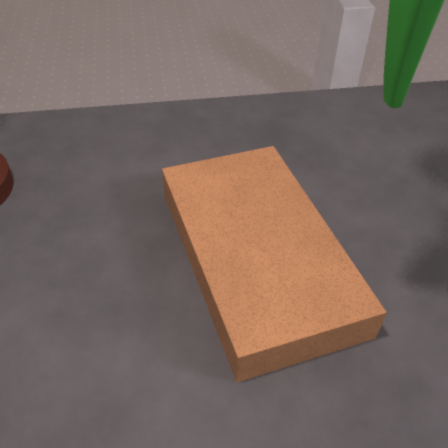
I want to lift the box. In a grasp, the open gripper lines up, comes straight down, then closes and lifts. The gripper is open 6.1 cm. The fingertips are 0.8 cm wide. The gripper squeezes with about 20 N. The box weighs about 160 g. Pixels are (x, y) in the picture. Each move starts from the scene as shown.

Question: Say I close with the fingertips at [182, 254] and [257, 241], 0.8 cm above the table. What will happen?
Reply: A finger hits the box on the way in.

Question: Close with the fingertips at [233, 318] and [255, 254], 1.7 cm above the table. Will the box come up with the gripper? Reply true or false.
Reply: false

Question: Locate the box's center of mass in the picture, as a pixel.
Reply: [258, 244]
